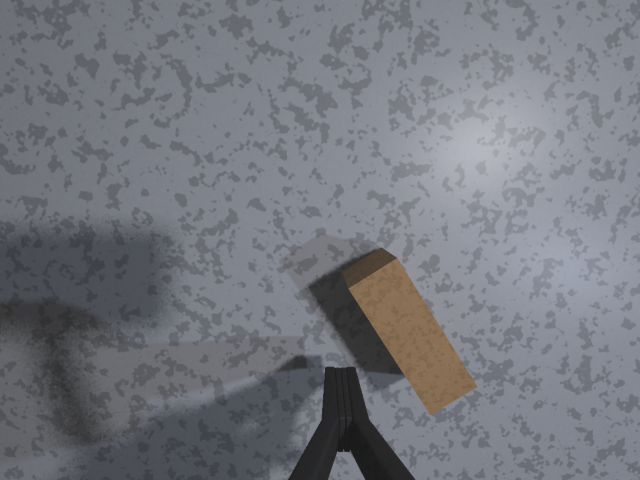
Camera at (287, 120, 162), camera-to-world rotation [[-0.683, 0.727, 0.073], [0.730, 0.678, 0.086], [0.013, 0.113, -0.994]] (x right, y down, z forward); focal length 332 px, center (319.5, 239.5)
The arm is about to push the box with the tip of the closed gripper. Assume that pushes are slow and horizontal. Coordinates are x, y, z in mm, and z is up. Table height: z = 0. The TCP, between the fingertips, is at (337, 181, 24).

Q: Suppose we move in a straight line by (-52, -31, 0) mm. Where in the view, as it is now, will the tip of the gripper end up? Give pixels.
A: (371, 247)

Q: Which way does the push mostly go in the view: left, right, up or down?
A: up

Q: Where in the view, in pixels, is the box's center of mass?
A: (403, 324)

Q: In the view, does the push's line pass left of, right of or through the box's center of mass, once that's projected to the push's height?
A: Left of it

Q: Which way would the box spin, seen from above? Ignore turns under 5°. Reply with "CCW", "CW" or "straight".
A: CW
